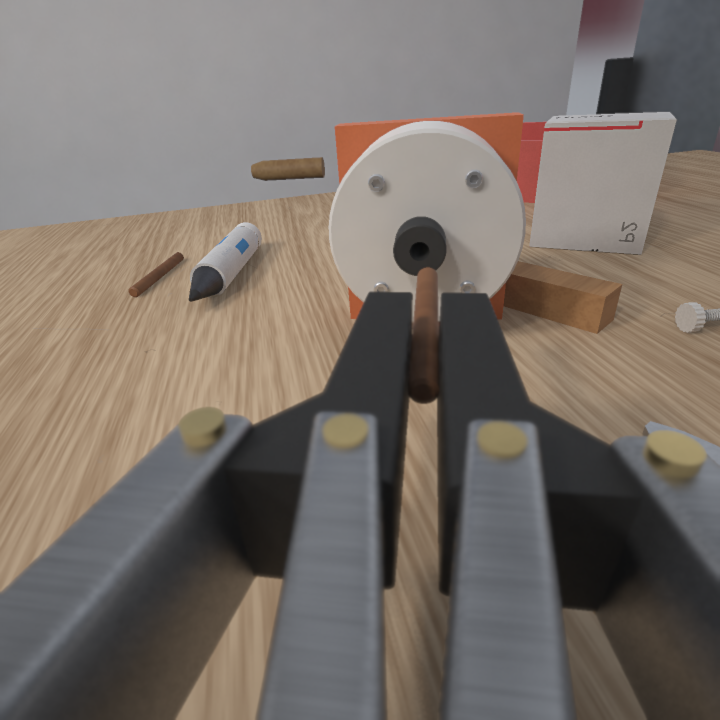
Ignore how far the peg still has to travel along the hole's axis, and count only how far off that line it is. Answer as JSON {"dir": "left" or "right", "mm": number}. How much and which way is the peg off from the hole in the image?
{"dir": "right", "mm": 2.4}

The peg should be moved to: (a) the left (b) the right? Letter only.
a

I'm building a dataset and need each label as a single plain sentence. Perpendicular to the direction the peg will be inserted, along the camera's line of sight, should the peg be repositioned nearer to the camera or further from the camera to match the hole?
It should be repositioned nearer to the camera.

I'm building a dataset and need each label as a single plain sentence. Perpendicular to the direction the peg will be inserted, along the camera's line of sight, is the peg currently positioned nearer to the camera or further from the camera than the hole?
It is positioned further from the camera.
